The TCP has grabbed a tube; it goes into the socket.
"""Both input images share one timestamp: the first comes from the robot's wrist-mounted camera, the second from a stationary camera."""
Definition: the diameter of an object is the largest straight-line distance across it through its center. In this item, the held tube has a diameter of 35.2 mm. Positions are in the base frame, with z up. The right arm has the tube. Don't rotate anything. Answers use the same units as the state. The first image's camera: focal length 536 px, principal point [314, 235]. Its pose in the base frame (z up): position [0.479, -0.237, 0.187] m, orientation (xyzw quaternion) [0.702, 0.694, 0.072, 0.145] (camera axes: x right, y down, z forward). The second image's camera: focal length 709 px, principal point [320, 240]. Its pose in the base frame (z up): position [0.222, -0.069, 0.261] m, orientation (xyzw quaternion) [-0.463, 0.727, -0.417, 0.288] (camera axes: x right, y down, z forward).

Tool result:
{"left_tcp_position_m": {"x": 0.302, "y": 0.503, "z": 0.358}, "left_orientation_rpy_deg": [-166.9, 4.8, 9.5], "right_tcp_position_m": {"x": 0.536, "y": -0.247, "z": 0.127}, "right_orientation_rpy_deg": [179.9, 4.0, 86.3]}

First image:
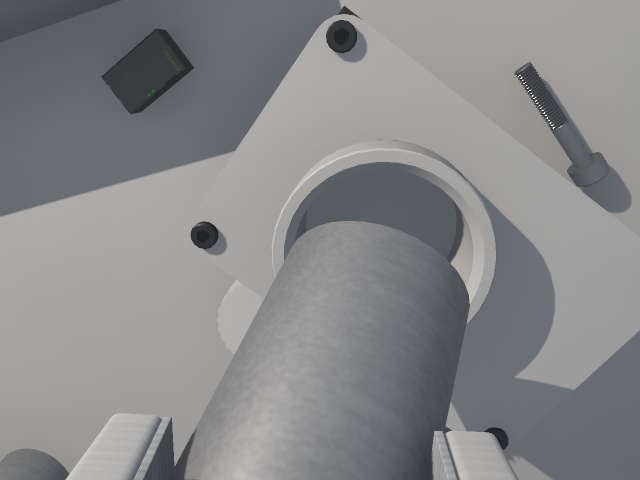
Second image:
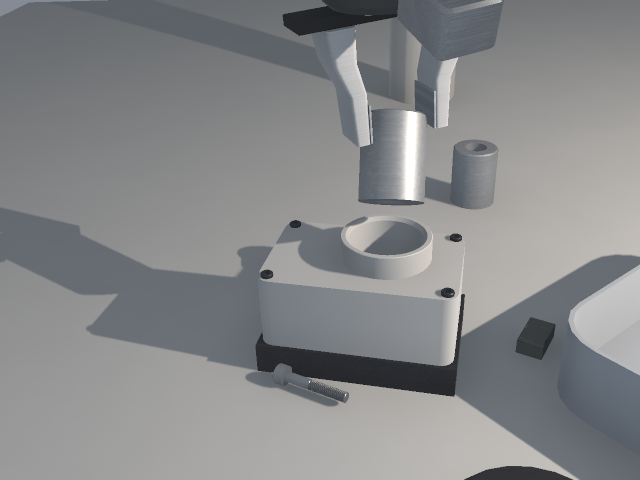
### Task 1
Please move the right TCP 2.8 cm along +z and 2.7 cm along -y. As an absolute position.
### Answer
{"x": 0.536, "y": -0.274, "z": 0.155}

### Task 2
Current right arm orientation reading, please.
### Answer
[179.9, 4.0, 86.3]
